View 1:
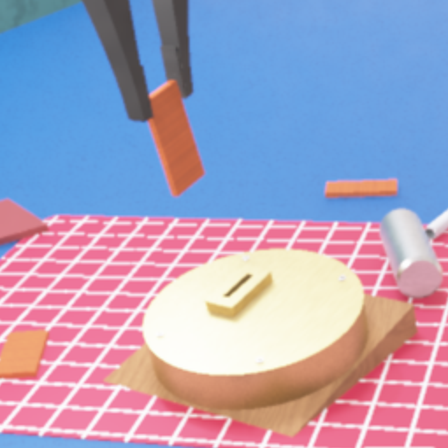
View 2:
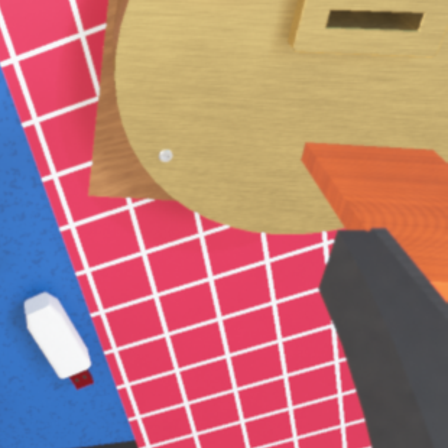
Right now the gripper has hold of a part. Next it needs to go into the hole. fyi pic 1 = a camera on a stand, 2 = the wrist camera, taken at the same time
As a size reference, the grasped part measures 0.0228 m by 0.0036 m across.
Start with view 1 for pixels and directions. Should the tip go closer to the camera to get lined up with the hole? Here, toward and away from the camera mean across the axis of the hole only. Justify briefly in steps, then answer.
View 1: tip at (189, 185), hole at (238, 285)
View 2: tip at (365, 154), hole at (374, 20)
Let g be the gap along the axis, d the offset away from view 1's camera, and s the offset to the right in view 1
s ≈ -13.5 mm
In view 1 it looks 52.6 mm out along the axis: 0.86 g + 0.52 d + 0.01 s = 52.6
In view 2 it looks 16.7 mm across the axis (down is positive): -0.97 d + 0.22 s = 16.7
Solving: g = 73.6 mm, d = -20.3 mm
Answer: No
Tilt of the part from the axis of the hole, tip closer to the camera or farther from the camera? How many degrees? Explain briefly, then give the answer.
If it were straight, the part would be seen about 64° from end-on
It's seen about 66° from end-on
Its back end leans 66 - 64 = 2° farther from the camera, so its tip points closer to the camera
Answer: 2° closer
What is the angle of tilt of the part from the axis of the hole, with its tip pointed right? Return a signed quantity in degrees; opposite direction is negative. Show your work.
Tip at (189, 185)
50 mm back along its center line: (158, 91)
If it were straight, that would be at (168, 90)
The difference has a component of 9.1 px left
At about 2.15 px/mm, that's 9.1 / 2.15 = 4.2 mm
Its back end leans asin(4.2 / 50) = 5° that way, so its tip points right
Answer: 5
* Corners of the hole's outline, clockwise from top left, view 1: (221, 296), (247, 273), (254, 274), (228, 297)
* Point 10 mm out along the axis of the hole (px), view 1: (234, 269)
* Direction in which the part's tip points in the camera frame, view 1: [0.25, 0.82, 0.51]
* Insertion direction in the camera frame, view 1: [0.16, 0.82, 0.55]
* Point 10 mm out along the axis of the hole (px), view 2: (387, 32)
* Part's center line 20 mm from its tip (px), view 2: (404, 199)
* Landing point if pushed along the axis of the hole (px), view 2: (278, 30)
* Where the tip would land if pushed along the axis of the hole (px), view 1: (217, 310)
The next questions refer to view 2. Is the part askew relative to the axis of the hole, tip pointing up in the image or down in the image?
Down
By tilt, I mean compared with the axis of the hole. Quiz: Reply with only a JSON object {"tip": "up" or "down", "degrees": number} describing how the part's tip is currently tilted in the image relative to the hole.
{"tip": "down", "degrees": 5}
